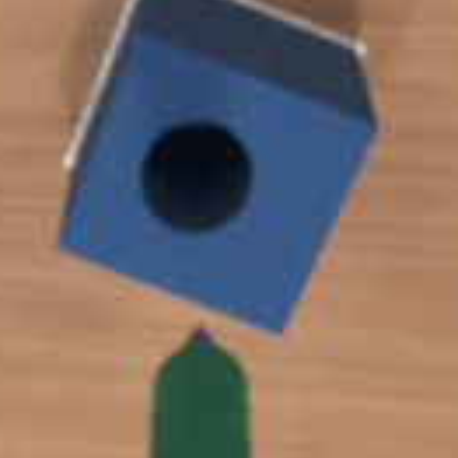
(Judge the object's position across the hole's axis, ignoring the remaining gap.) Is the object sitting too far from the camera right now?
Yes

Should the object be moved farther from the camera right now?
No
